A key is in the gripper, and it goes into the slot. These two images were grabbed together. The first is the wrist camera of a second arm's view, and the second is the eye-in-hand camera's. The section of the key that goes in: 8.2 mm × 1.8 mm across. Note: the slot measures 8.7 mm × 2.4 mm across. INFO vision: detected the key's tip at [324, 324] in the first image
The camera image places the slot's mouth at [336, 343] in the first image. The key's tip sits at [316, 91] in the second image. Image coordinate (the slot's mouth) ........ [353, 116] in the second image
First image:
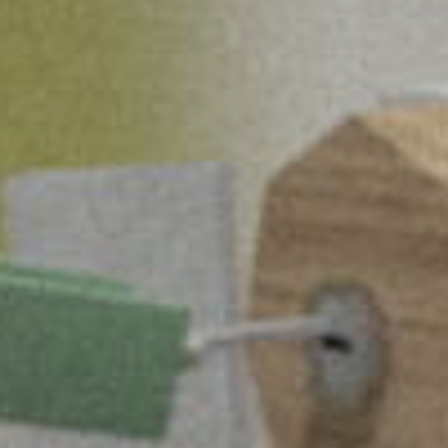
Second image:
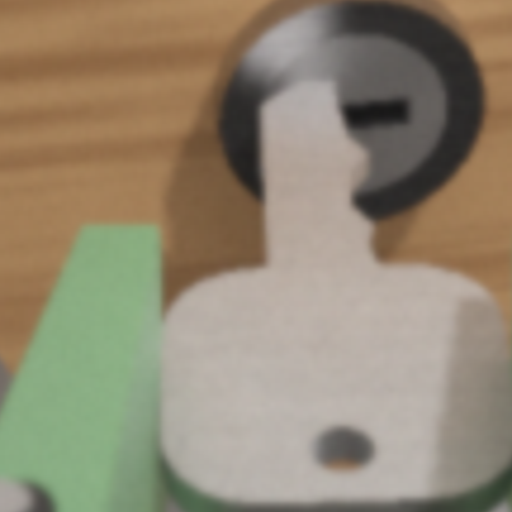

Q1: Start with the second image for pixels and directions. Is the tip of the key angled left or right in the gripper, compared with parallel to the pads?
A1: left

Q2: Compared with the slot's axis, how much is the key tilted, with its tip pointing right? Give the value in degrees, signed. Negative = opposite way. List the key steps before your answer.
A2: Tip at [316, 91]
30 mm back along its center line: [335, 357]
If it were straight, that would be at [383, 351]
The difference has a component of 48.5 px left
At about 15.68 px/mm, that's 48.5 / 15.68 = 3.1 mm
Its rear end leans asin(3.1 / 30) = 6° that way, so its tip points right
So: +6

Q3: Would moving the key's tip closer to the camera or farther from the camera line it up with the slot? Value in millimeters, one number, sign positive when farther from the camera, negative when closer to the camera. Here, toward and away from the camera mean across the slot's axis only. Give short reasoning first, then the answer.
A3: The second image: tip at [316, 91], slot at [353, 116]
The first image: tip at [324, 324], slot at [336, 343]
Let g be the gap along the axis, d the offset away from the second image's camera, and s the offset to the right in the second image
s ≈ -2.2 mm
In the second image it looks -2.5 mm out along the axis: 0.58 g + 0.82 d + 0.01 s = -2.5
In the first image it looks 1.3 mm out along the axis: 0.86 g + 0.01 d - 0.52 s = 1.3
Solving: g = 0.2 mm, d = -3.2 mm
So: +3.2

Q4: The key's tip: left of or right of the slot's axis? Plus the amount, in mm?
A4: 2.2 mm left
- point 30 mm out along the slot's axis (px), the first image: [165, 372]
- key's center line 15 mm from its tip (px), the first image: [236, 337]
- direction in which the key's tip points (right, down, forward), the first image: [0.94, -0.16, 0.30]
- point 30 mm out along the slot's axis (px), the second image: [425, 376]
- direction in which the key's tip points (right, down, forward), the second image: [-0.05, -0.59, 0.81]
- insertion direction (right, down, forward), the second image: [-0.15, -0.58, 0.80]
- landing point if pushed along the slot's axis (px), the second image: [315, 89]
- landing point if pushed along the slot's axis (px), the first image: [326, 324]
